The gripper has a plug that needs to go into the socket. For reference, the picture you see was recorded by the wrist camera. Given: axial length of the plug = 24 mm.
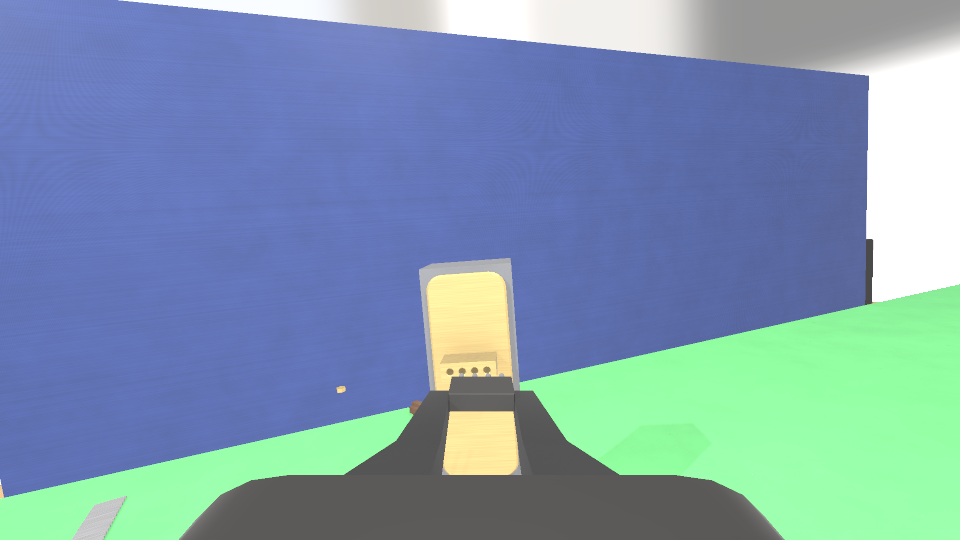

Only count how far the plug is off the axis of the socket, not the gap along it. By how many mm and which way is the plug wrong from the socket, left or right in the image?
5.4 mm right
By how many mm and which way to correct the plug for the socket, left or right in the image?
5.4 mm left
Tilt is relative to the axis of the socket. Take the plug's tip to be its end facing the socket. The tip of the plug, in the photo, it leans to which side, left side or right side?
left
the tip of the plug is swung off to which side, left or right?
left
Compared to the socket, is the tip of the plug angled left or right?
Left.
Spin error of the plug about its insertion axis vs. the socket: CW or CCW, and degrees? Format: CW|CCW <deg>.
CW 4
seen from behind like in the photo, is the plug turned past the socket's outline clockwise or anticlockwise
clockwise
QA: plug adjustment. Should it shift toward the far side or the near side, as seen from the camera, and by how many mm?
Far side, 3.6 mm
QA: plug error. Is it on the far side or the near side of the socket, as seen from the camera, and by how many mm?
Near side, 3.6 mm
